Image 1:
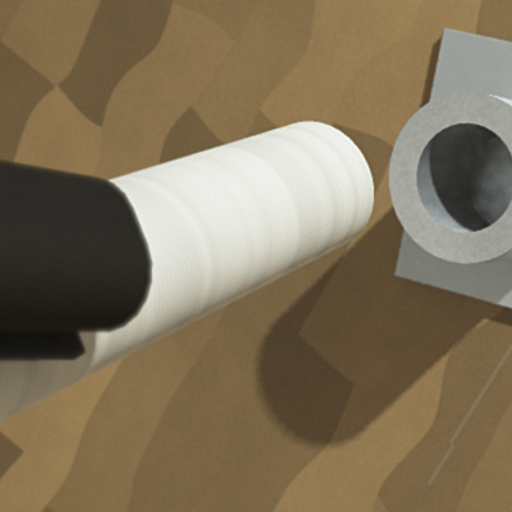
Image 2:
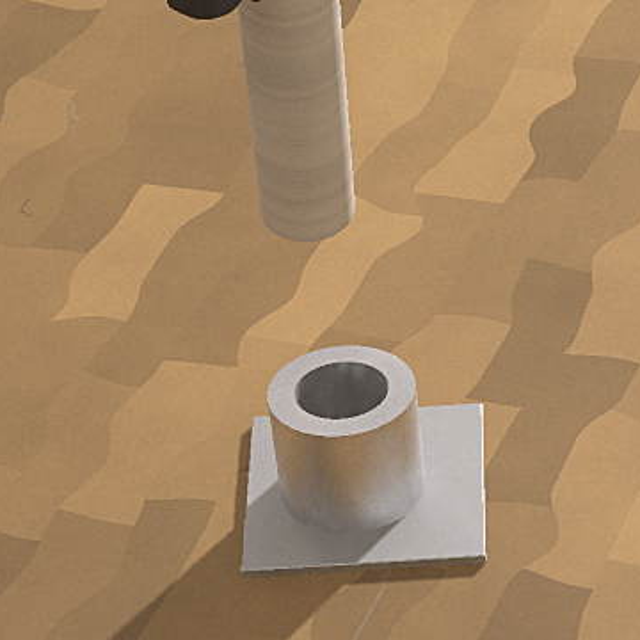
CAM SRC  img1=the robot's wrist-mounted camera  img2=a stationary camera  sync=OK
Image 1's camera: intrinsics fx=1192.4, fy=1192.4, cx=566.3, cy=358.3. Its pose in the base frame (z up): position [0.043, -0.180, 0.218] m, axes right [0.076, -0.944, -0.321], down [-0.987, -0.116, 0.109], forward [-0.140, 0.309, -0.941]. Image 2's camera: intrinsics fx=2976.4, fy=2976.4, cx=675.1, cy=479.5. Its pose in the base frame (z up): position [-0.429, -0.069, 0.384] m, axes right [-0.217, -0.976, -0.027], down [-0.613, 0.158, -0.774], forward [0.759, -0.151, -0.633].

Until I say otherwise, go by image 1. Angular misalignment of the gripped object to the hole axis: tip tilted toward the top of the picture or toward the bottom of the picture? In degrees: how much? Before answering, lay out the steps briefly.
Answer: Tip at [323, 182]
30 mm back along its center line: [194, 235]
If it were straight, that would be at [189, 175]
The difference has a component of 60.0 px toward the bottom of the picture
At about 8.69 px/mm, that's 60.0 / 8.69 = 6.9 mm
Its tail end leans asin(6.9 / 30) = 13° that way, so its tip points toward the top of the picture
Answer: Up, 13°
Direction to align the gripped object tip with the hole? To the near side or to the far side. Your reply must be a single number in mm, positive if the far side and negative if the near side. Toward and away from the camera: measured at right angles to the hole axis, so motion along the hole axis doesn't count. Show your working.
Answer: Image 1: tip at [323, 182], hole at [465, 178]
Image 2: tip at [308, 214], hole at [341, 390]
Let g be the gap along the axis, d the offset away from image 1's camera, and s the offset downward in image 1
s ≈ 2.3 mm
In image 1 it looks 19.5 mm out along the axis: 0.4 g + 0.92 d - 0.01 s = 19.5
In image 2 it looks 33.4 mm out along the axis: 0.8 g - 0.04 d - 0.6 s = 33.4
Solving: g = 43.6 mm, d = 2.3 mm
Answer: -2.3
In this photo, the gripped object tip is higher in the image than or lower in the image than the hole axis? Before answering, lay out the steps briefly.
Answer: Tip at [323, 182], hole at [465, 178]
Gap along the axis ≈ 43.6 mm
Pushed straight in, it lands at [452, 190]
Its miss has a component of 13.2 px toward the bottom of the picture
Scale that way ≈ 5.85 px/mm
Offset = 13.2 / 5.85 = 2.3 mm
Answer: Lower
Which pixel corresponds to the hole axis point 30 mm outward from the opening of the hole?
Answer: [384, 171]
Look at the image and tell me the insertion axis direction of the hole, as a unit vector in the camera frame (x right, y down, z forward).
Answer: [0.32, -0.11, 0.94]
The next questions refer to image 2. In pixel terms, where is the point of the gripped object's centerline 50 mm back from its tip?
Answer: [290, 18]
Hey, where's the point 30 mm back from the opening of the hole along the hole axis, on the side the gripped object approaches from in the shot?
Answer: [326, 265]
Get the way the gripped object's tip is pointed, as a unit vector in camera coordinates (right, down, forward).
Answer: [-0.03, 0.61, 0.79]
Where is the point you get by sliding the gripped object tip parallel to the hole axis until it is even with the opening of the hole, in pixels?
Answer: [331, 398]
